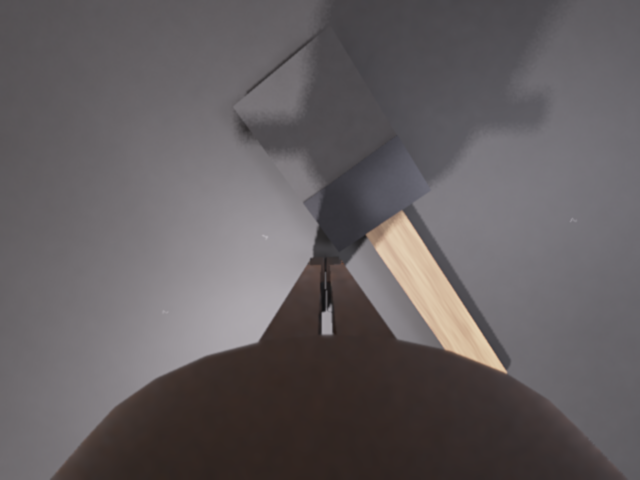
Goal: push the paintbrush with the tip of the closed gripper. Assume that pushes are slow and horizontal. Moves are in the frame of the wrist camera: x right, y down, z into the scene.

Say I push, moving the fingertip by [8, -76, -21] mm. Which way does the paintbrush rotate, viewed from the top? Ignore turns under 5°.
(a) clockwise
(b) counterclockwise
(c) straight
a

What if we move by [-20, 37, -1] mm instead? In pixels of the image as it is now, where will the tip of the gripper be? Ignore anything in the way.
[282, 348]

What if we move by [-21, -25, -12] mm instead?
[277, 213]
